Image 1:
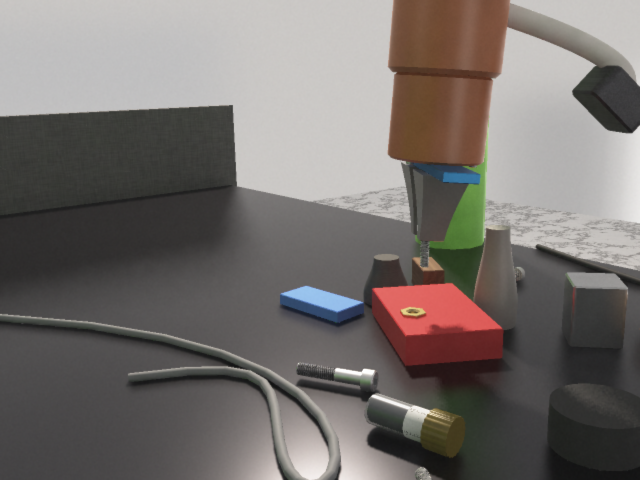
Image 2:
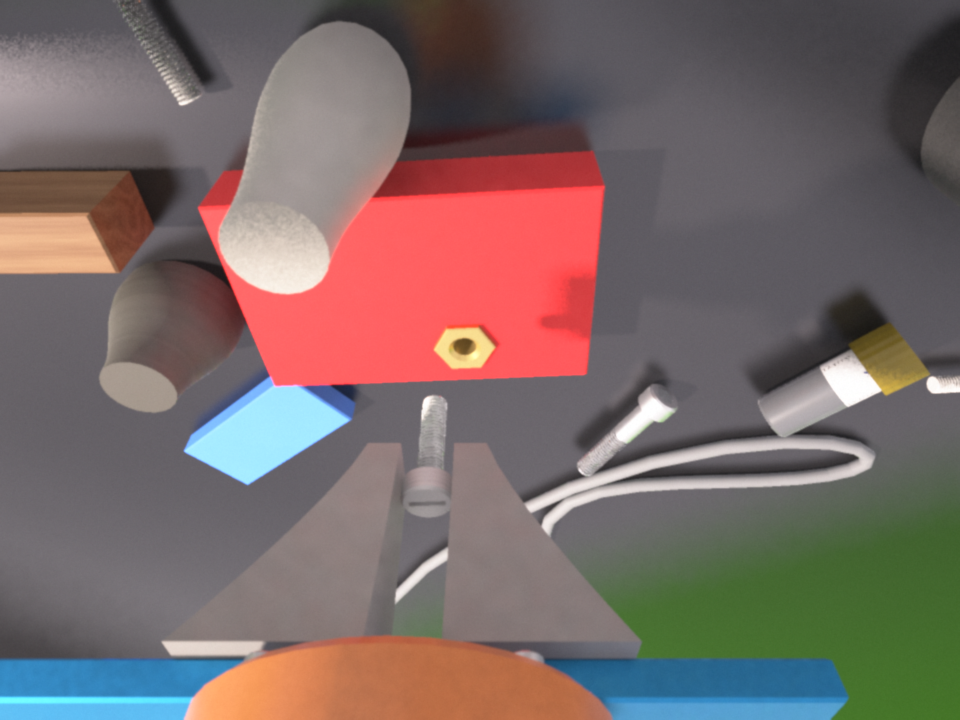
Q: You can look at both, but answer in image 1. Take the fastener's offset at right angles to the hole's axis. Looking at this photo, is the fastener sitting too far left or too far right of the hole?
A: It's sitting too far right.
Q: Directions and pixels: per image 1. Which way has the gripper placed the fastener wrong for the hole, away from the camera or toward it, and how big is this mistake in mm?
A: Away from the camera, 8.3 mm.
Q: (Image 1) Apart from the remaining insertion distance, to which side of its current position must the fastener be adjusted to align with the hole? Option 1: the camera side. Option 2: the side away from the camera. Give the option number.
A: 1
